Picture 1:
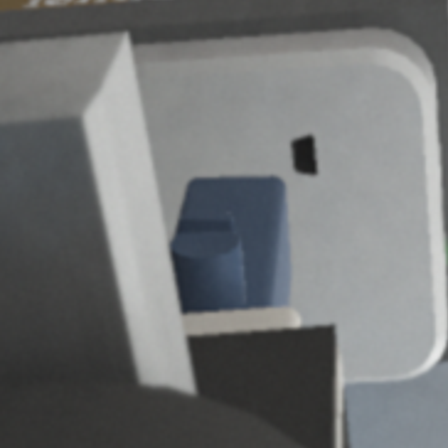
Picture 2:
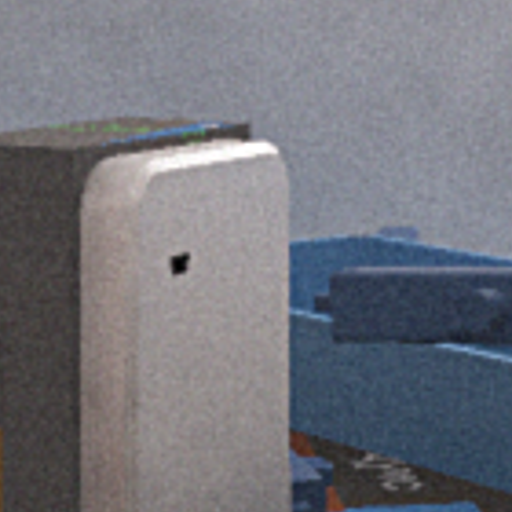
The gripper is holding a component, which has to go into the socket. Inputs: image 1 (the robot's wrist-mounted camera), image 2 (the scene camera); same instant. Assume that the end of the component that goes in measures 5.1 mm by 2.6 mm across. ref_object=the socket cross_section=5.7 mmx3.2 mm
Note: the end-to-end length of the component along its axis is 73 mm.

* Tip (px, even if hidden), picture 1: (243, 212)
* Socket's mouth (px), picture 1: (304, 155)
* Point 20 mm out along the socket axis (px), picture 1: (287, 218)
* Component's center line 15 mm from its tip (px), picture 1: (232, 277)
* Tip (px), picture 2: (321, 303)
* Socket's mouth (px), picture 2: (179, 264)
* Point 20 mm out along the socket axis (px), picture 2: (285, 273)
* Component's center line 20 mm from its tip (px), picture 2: (439, 304)
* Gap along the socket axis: 30 mm
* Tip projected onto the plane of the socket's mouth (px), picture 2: (161, 288)
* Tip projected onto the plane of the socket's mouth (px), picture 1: (274, 119)
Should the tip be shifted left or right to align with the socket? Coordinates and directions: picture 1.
Right
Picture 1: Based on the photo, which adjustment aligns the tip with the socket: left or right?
Right
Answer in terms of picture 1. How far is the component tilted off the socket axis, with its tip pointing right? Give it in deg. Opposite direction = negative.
-4
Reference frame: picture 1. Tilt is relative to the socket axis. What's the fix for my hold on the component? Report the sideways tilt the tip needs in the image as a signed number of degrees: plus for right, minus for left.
4°
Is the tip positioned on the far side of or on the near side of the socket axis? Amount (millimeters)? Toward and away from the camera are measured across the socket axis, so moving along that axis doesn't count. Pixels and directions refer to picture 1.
Near side, 3 mm
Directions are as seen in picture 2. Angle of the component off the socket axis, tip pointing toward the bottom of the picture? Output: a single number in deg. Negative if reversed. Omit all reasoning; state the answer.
4
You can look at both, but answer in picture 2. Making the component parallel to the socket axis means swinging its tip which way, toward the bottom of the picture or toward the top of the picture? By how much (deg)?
Up, 4°
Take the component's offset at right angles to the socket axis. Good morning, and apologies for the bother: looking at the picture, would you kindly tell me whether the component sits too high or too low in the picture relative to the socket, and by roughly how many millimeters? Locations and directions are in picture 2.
Too low, by 4 mm
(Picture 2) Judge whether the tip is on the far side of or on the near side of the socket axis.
Near side
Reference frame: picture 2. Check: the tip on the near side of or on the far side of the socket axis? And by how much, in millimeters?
Near side, 4 mm
